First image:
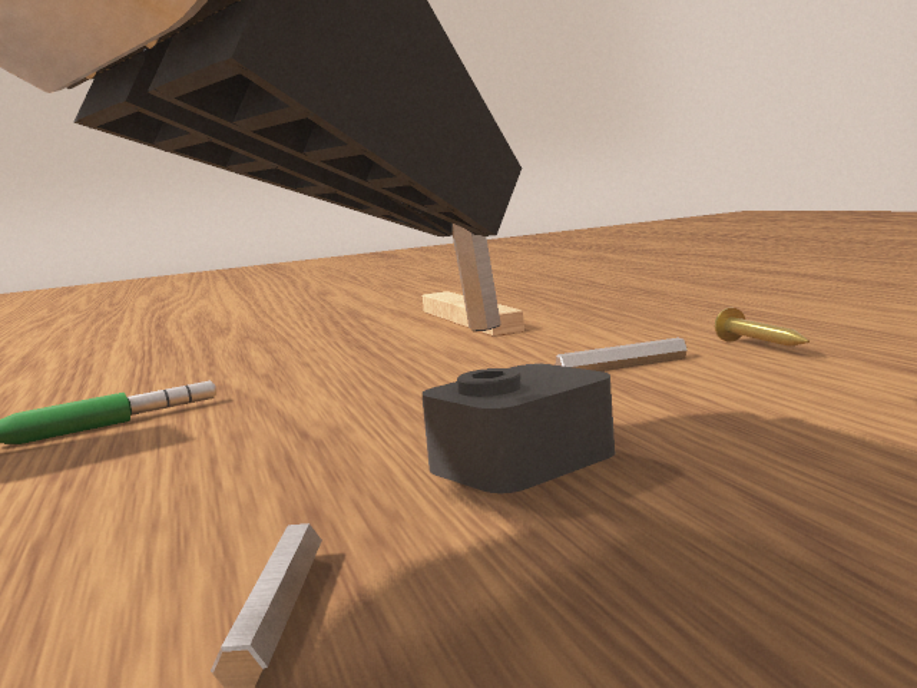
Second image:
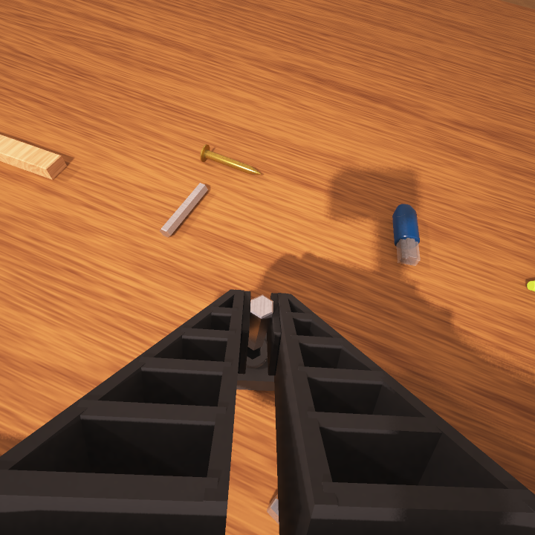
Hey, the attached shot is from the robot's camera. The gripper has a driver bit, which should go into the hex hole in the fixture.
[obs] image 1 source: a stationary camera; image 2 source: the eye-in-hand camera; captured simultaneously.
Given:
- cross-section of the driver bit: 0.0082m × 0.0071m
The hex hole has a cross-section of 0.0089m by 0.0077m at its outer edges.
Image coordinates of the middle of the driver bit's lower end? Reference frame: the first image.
(485, 327)
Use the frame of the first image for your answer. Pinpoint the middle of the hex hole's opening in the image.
(488, 374)
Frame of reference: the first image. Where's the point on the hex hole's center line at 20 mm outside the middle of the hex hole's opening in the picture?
(481, 290)
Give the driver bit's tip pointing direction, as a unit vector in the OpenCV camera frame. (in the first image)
[0.17, 0.96, 0.23]
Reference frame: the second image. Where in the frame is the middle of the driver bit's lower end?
(254, 341)
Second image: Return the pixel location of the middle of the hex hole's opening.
(252, 350)
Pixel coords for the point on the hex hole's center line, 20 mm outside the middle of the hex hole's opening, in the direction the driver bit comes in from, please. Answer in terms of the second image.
(255, 334)
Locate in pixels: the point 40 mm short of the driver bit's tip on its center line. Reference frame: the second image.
(260, 312)
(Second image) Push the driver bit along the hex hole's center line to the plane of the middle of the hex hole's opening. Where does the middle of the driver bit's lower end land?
(252, 349)
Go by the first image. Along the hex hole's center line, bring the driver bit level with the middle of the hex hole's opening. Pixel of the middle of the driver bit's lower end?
(489, 374)
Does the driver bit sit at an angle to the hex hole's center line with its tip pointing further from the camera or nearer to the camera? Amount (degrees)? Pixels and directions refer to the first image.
further, 3 degrees
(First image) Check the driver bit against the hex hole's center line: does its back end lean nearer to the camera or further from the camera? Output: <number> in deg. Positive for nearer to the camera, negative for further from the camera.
3
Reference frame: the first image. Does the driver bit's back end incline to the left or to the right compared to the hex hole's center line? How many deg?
left, 5 degrees
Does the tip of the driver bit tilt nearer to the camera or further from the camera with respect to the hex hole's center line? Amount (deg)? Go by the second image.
further, 6 degrees
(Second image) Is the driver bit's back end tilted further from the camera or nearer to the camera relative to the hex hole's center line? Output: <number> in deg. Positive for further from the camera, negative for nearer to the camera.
-6
